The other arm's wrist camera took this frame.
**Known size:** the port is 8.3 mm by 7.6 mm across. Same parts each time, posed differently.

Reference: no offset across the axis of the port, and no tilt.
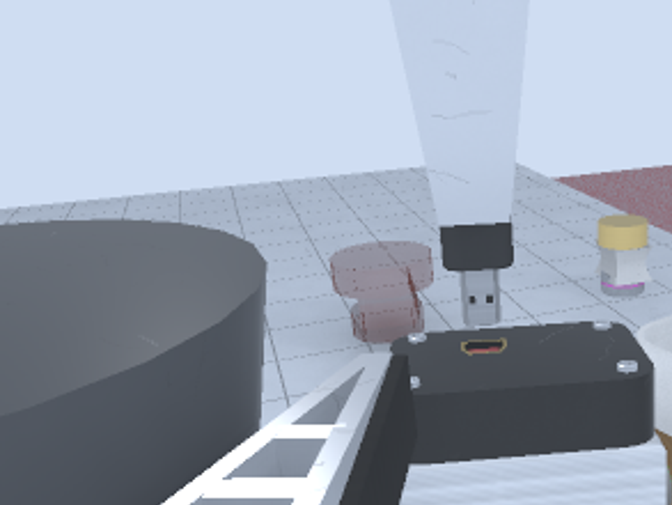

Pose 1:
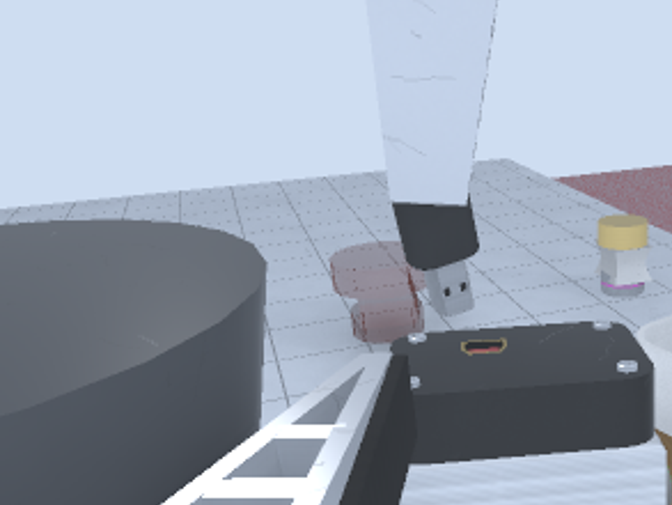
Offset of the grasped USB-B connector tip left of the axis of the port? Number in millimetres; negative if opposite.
5.5
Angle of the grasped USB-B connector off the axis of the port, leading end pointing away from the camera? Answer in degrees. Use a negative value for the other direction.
14
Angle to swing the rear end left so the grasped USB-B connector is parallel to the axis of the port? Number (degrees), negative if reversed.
-7
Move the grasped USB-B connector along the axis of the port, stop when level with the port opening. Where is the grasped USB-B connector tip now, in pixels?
(458, 348)
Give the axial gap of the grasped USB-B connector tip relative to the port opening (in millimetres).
9.1 mm

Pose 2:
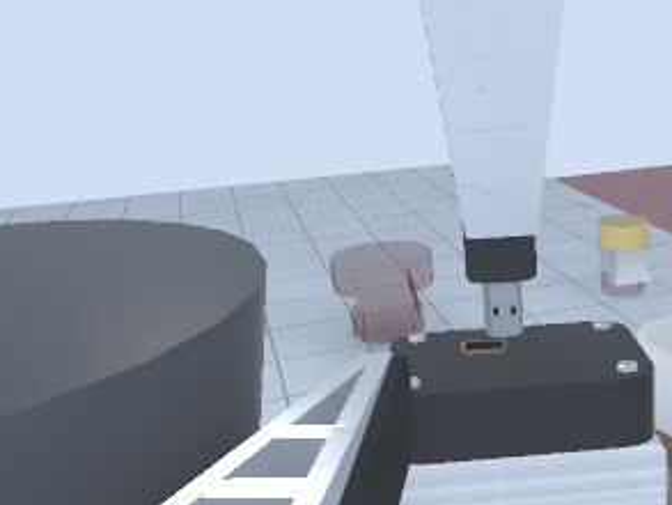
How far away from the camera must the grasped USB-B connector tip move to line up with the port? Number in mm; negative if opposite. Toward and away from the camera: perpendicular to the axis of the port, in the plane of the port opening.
-0.2
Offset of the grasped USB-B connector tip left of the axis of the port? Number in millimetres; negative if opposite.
-4.5
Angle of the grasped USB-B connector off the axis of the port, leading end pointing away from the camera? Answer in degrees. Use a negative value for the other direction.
2
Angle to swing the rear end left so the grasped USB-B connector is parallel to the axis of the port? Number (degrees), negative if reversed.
0
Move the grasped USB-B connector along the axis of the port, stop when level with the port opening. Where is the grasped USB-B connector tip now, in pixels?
(505, 345)
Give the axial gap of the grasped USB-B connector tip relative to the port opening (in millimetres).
3.0 mm
